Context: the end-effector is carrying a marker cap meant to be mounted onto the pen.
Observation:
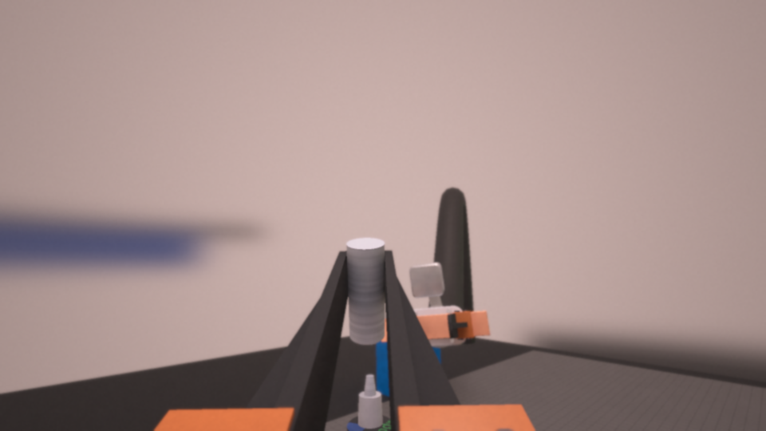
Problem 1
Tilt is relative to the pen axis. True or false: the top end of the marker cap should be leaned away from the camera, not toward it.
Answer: True
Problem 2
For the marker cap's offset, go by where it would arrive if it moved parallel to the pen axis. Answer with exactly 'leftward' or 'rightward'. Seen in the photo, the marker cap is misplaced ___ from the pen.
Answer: leftward
